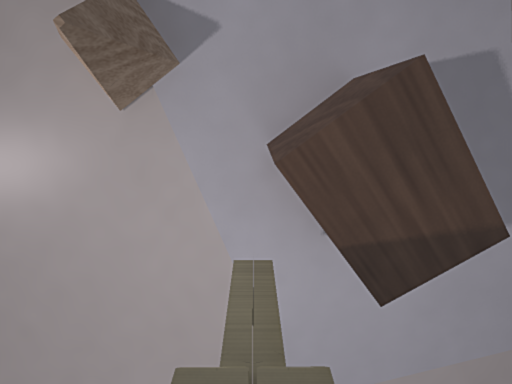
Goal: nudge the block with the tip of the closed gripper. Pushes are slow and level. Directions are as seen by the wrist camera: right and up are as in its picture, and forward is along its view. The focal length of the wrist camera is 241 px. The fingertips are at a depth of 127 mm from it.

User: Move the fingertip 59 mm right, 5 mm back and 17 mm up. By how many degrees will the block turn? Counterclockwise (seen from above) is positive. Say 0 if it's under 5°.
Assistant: 25

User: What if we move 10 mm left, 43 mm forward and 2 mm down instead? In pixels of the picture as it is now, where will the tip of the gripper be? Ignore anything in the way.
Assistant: [239, 256]

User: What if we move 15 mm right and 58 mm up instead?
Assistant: [281, 165]

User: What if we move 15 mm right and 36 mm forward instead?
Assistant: [275, 257]
